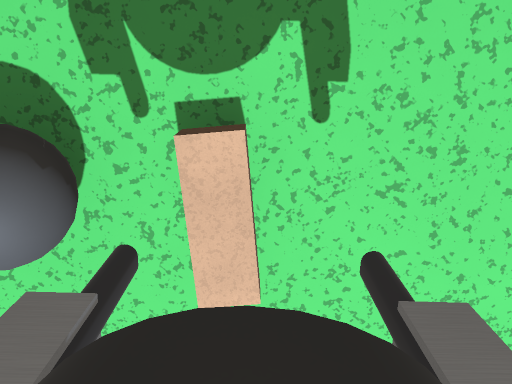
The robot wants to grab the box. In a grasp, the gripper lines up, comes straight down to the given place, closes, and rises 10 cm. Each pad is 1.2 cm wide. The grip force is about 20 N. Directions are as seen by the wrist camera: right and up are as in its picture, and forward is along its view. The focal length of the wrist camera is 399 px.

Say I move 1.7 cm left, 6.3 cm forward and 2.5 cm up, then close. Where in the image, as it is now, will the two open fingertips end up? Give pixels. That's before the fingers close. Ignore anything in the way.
(142, 187) and (293, 192)

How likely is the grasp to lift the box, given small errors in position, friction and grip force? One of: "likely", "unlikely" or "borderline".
likely

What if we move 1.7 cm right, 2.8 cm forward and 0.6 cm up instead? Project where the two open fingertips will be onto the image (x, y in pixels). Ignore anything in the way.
(198, 231) and (380, 236)

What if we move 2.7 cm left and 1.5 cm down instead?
(62, 302) and (283, 307)

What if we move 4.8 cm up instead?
(139, 122) and (359, 129)

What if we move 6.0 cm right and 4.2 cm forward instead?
(298, 243) and (467, 247)
